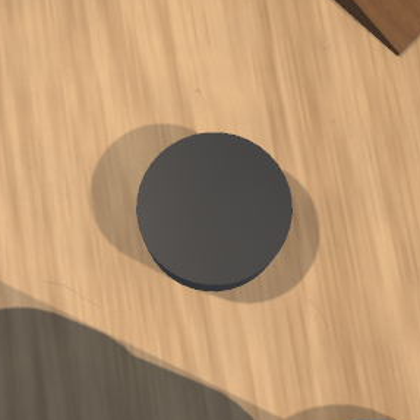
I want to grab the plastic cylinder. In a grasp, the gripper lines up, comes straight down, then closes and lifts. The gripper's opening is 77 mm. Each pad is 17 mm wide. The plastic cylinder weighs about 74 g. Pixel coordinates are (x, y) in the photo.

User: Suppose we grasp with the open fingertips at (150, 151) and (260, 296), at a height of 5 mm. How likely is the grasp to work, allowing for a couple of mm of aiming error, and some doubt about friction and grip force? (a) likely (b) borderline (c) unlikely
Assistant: a
